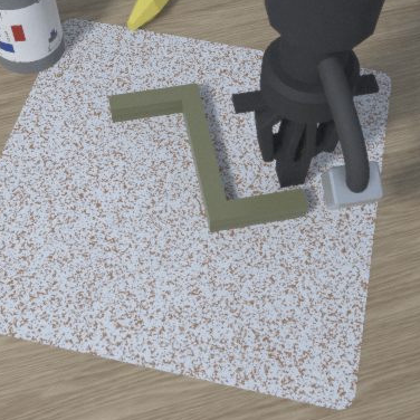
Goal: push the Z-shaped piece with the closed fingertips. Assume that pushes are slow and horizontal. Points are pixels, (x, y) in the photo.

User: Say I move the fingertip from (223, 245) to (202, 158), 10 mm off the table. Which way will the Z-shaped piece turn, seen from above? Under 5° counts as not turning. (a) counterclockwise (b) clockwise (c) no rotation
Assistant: c
